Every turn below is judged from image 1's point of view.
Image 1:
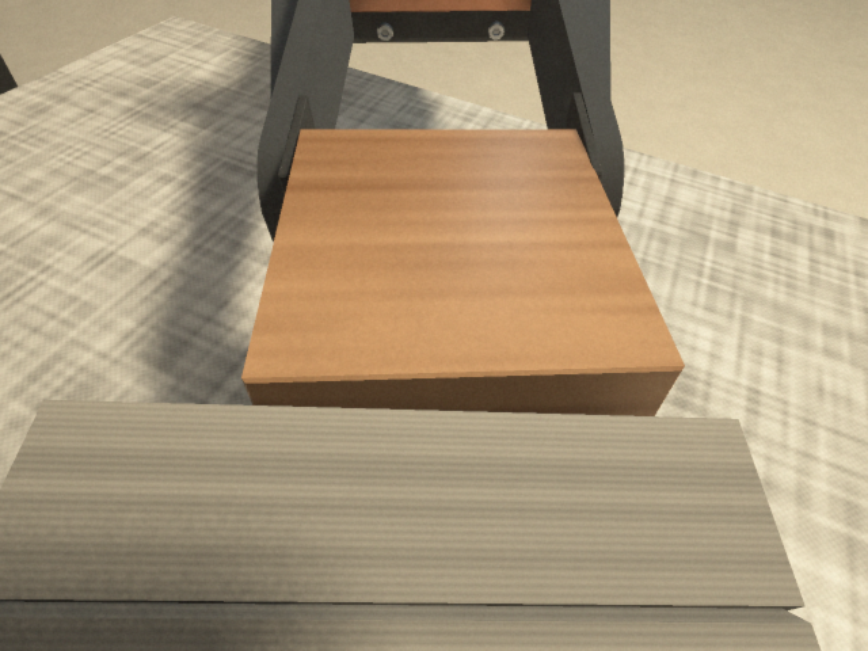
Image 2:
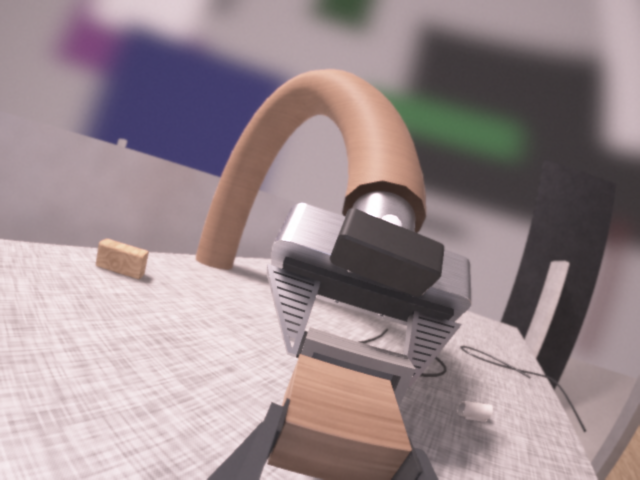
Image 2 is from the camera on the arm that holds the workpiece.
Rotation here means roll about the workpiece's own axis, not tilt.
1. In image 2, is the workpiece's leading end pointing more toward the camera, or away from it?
away

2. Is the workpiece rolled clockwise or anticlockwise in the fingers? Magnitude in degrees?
2° clockwise
